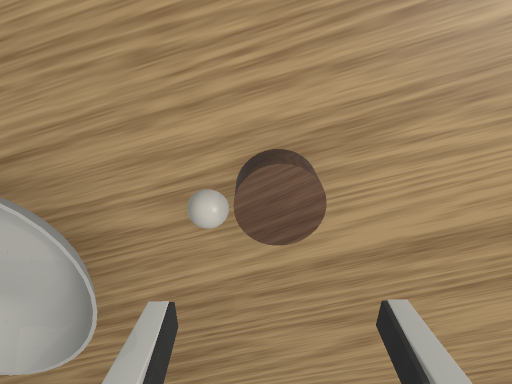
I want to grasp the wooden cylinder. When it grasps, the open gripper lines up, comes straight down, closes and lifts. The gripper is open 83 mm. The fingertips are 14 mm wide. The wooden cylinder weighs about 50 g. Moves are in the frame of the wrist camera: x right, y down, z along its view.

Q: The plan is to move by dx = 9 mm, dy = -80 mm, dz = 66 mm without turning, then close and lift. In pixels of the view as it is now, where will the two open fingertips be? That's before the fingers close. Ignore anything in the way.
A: (217, 144) and (350, 144)

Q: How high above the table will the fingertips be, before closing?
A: 19 mm

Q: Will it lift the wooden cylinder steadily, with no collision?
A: No.

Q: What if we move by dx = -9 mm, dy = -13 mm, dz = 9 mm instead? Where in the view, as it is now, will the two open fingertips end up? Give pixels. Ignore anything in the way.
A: (160, 276) and (349, 275)

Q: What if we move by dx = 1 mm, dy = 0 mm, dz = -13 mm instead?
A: (171, 327) and (395, 326)

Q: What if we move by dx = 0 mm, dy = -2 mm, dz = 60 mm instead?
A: (202, 271) and (338, 271)

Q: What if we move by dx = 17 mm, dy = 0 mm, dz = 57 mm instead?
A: (229, 276) and (368, 275)

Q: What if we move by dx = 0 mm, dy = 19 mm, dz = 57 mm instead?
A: (201, 307) and (340, 306)

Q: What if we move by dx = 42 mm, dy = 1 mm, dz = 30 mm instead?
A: (275, 293) and (437, 291)

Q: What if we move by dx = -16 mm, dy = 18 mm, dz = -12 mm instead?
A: (124, 375) and (348, 372)

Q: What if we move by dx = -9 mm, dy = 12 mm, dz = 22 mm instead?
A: (170, 321) and (341, 320)
